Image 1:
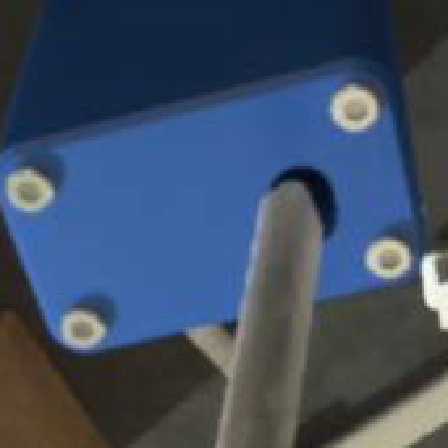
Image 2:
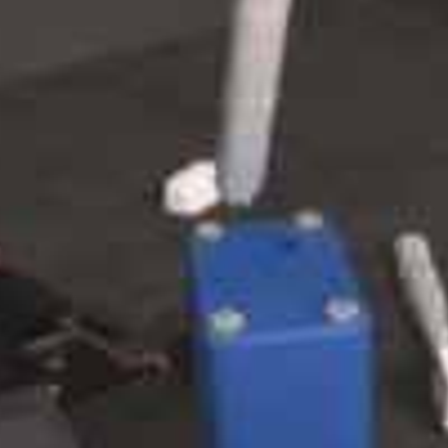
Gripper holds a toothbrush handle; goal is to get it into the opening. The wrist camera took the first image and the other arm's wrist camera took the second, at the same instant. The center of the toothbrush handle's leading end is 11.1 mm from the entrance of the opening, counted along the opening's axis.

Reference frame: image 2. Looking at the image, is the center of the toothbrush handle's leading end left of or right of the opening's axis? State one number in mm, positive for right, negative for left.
-7
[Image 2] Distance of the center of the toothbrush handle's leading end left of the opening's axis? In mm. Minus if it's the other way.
7
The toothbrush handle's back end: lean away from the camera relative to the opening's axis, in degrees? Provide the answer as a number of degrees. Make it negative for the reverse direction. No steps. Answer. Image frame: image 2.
-8
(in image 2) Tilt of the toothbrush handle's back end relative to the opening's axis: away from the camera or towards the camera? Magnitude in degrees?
8 degrees towards
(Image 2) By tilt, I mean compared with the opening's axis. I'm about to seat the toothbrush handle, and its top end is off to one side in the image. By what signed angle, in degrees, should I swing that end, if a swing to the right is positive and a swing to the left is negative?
-10°
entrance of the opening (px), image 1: (303, 207)
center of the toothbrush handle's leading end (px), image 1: (294, 200)
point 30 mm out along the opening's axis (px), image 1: (307, 324)
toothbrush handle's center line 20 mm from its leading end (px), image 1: (277, 308)
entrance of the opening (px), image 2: (269, 246)
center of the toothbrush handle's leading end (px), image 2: (234, 199)
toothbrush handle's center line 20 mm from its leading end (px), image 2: (247, 108)
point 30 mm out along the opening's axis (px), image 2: (262, 105)
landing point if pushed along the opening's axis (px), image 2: (237, 249)
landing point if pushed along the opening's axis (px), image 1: (293, 161)
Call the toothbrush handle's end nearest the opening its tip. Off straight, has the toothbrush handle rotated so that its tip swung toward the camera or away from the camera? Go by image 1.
Toward the camera
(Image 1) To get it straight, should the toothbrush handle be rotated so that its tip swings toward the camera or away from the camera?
Away from the camera
